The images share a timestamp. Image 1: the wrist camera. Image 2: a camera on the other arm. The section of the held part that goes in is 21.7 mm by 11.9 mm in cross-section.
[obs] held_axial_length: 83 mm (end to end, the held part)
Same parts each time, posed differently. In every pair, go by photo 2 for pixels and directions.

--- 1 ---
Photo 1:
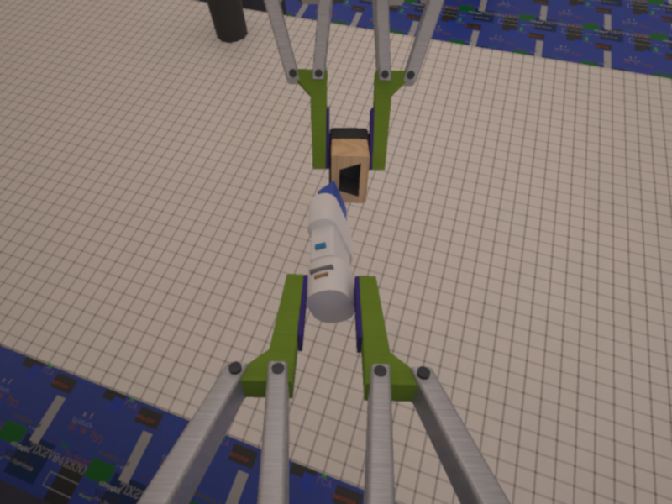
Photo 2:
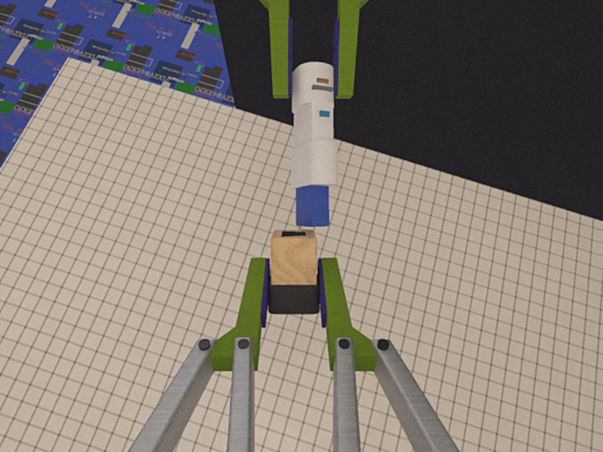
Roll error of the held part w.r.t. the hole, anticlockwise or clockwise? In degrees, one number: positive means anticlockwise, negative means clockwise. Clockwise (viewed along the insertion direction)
22
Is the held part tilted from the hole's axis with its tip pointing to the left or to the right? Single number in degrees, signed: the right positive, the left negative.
1
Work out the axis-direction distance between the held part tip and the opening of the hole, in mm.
2.7

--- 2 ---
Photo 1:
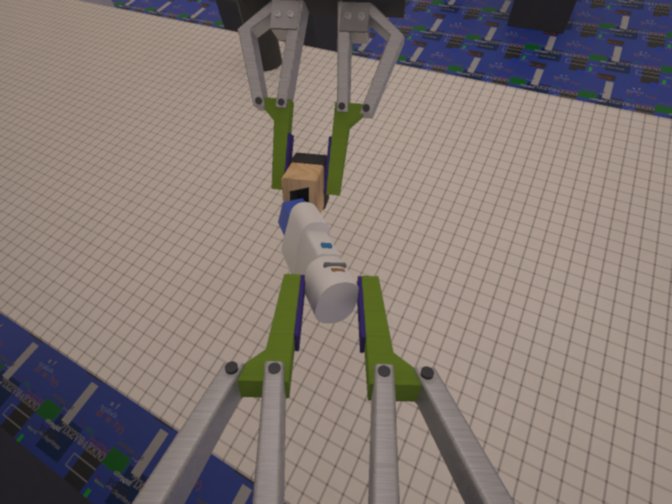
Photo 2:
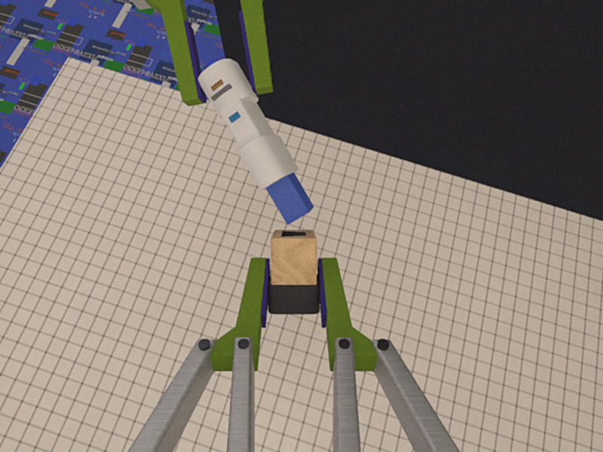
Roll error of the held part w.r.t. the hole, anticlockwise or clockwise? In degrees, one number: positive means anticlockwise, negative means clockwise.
-16
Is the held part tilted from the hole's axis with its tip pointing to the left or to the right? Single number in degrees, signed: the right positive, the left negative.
30
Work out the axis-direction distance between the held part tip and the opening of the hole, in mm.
9.4

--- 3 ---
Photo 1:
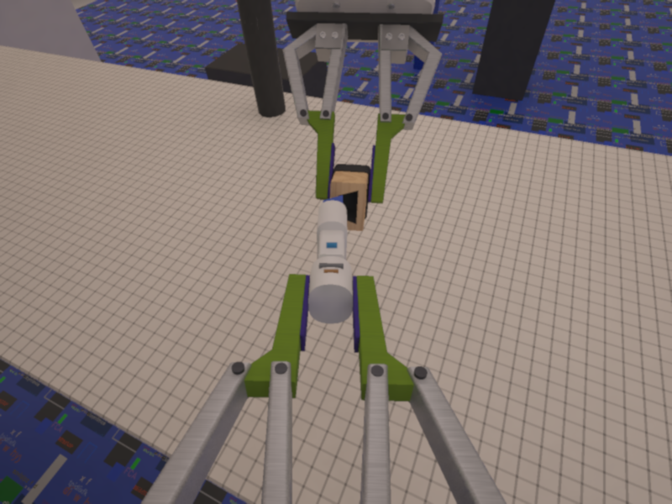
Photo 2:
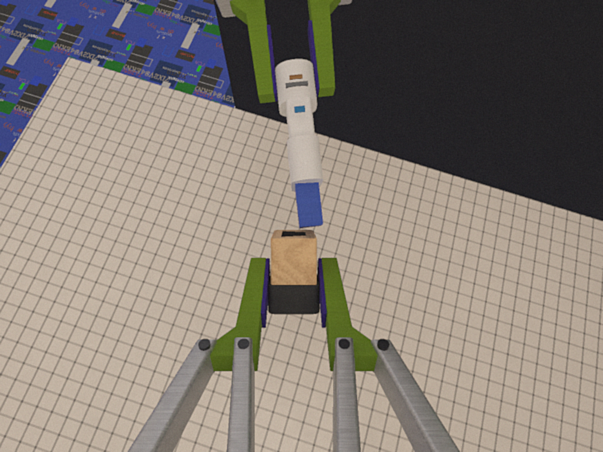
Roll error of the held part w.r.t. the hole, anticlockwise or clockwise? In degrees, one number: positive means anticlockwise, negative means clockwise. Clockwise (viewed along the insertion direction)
0
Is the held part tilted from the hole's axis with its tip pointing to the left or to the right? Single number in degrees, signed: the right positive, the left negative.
6
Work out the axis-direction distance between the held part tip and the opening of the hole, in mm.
3.6

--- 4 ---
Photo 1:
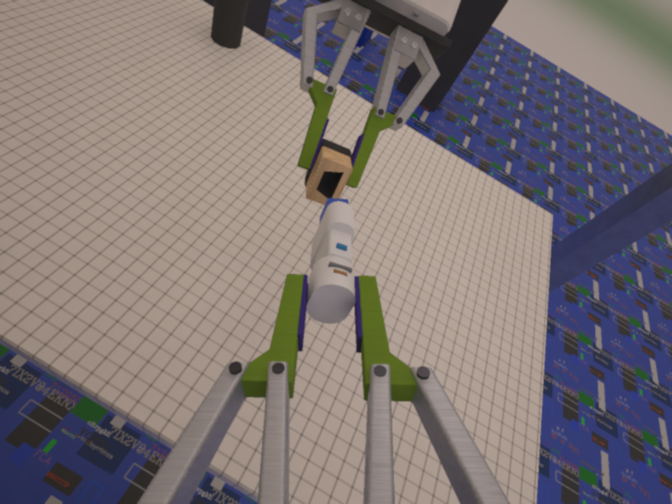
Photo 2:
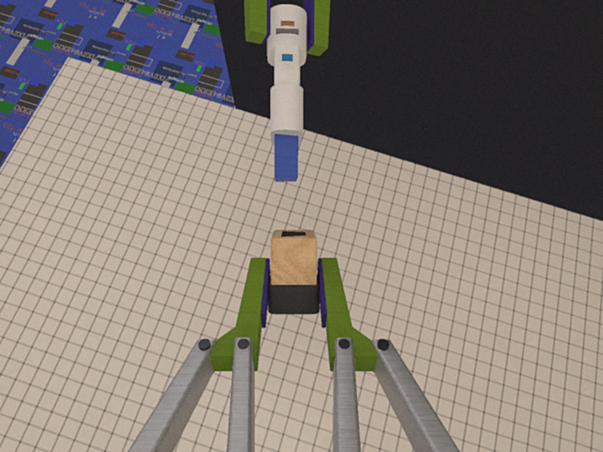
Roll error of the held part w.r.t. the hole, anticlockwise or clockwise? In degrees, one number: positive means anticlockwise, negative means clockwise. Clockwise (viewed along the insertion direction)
2
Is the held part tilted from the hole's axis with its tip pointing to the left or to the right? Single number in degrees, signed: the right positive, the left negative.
0
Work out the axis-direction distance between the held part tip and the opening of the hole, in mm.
27.5

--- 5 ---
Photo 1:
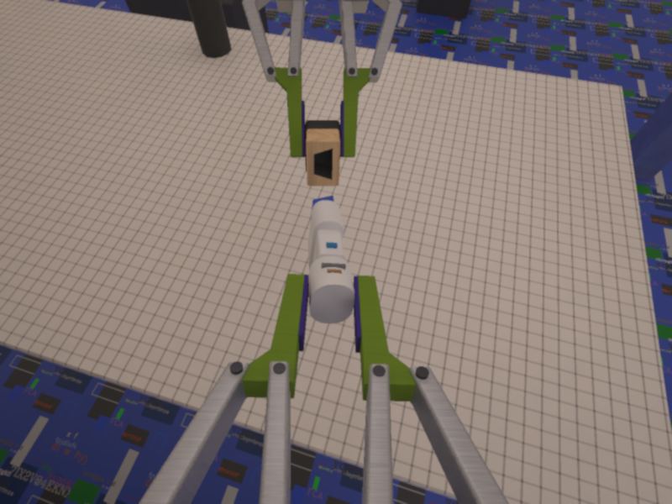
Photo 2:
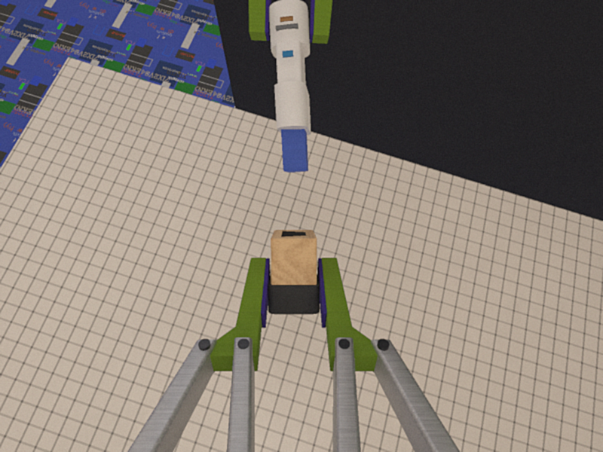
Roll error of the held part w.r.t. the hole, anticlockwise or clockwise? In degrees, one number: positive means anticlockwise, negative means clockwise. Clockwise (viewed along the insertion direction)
-7
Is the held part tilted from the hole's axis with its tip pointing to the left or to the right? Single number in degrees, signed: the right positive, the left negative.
3
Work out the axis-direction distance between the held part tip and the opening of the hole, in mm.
32.4
